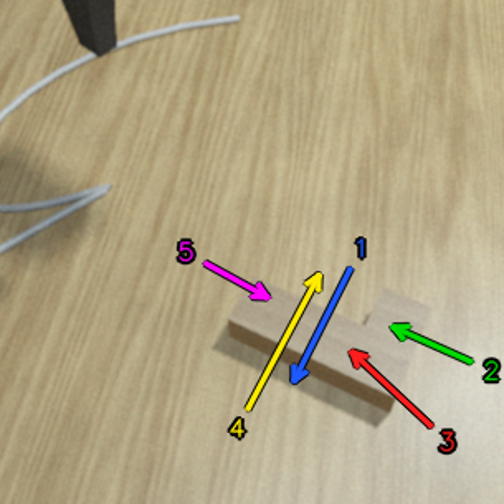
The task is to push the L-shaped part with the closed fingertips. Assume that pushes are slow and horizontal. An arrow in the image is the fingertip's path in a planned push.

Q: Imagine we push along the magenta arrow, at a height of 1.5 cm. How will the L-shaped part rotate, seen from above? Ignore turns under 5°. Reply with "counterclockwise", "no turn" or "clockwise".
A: no turn
